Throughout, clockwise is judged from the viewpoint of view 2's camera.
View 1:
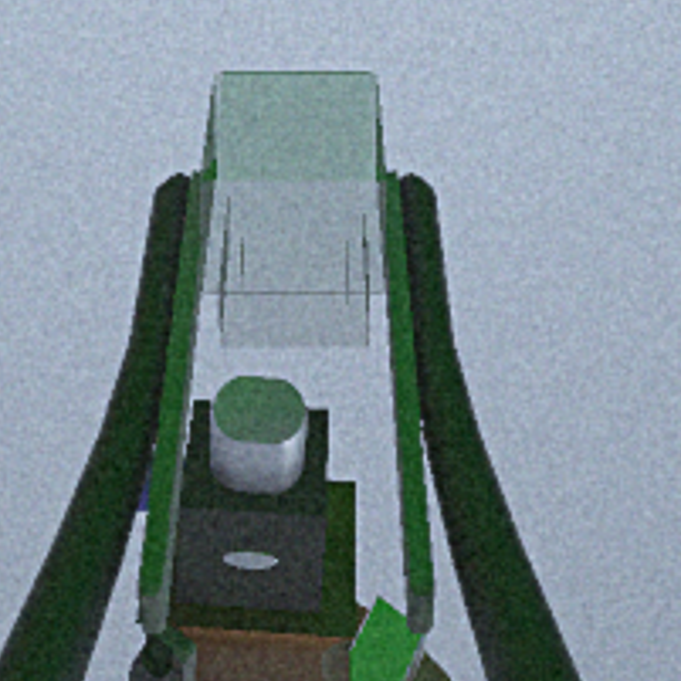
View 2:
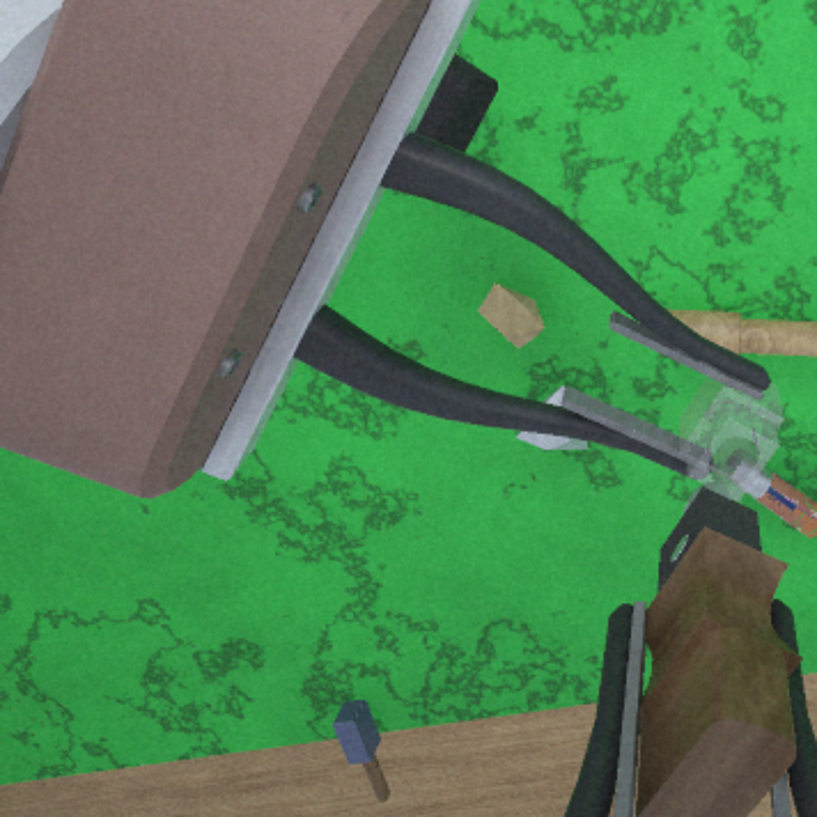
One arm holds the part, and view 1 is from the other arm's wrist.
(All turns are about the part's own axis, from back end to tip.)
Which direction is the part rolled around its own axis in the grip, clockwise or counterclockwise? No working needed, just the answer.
Clockwise

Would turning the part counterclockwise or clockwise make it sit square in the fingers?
Counterclockwise

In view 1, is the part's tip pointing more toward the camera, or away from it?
Toward
